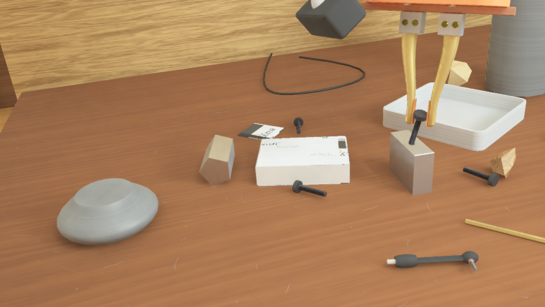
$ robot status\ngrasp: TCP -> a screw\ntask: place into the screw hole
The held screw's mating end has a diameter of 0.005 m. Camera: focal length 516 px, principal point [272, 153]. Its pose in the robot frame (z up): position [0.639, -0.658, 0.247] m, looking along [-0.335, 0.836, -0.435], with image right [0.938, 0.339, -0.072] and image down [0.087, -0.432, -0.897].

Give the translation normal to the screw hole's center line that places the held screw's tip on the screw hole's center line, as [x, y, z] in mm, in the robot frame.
[-1.1, 19.4, 0.0]
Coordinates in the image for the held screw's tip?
[411, 143]
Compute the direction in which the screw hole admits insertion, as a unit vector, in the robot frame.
[0.00, 0.00, -1.00]
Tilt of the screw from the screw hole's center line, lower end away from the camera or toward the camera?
Away
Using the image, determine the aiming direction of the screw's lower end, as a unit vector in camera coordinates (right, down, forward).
[-0.08, 0.76, 0.64]
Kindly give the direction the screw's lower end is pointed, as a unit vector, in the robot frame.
[-0.23, 0.18, -0.96]
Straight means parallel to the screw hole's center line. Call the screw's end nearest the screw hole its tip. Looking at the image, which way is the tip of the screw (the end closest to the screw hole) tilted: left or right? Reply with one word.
left
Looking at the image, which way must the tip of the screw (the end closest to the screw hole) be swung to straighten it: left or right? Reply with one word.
right
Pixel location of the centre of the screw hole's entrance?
[411, 143]
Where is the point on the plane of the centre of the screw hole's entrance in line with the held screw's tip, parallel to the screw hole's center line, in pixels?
[410, 153]
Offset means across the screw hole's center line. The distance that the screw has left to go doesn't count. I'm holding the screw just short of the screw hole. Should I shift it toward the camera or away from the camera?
I should shift it away from the camera.
